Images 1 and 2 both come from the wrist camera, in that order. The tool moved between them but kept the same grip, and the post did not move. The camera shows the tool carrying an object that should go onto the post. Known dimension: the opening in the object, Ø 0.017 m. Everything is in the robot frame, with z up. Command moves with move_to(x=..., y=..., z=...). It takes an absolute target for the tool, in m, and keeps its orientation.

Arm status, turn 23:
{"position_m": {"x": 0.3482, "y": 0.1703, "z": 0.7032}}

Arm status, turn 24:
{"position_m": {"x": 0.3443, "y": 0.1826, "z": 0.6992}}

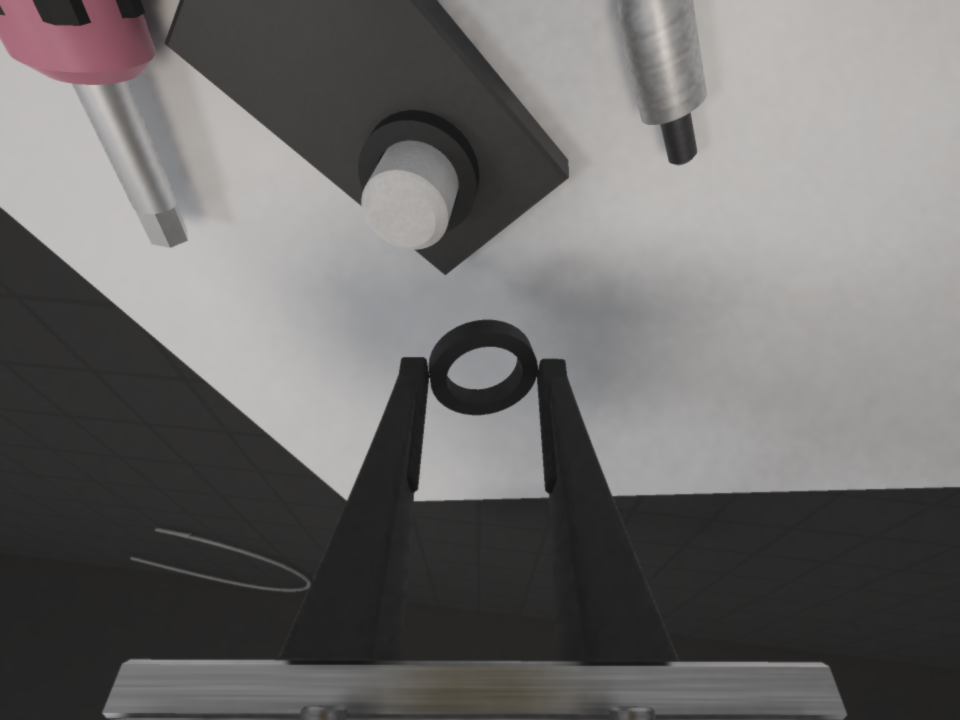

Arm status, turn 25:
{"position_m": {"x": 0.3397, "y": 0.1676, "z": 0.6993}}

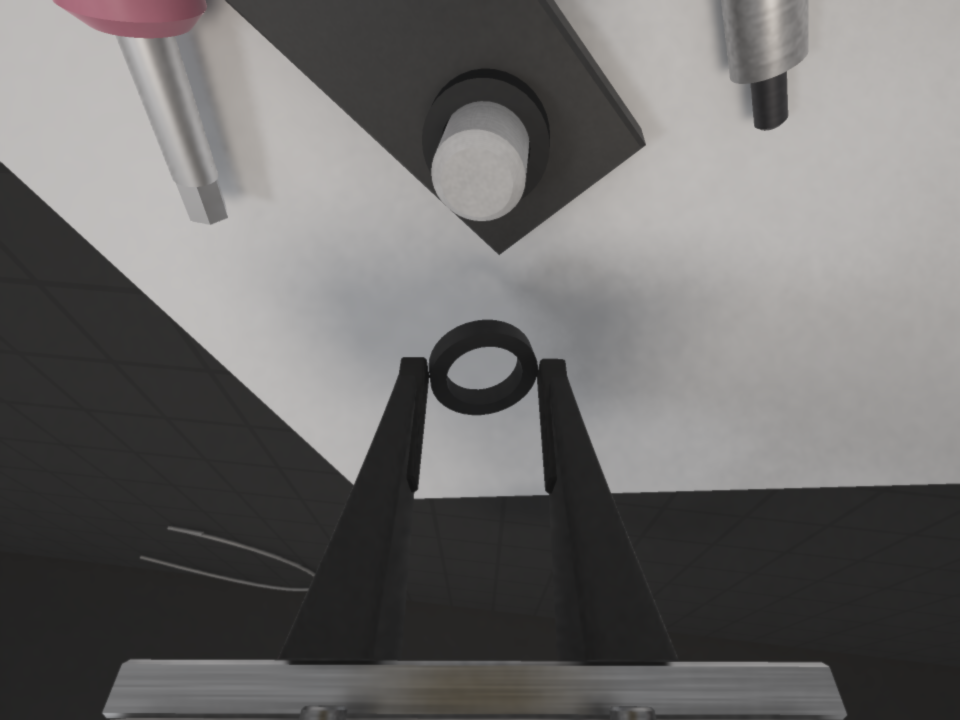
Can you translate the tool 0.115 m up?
move_to(x=0.3397, y=0.1676, z=0.8143)

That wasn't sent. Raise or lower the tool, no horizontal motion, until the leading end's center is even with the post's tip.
move_to(x=0.3397, y=0.1676, z=0.6943)

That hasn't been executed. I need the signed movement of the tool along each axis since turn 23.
{"x": -0.0085, "y": -0.0027, "z": -0.0039}
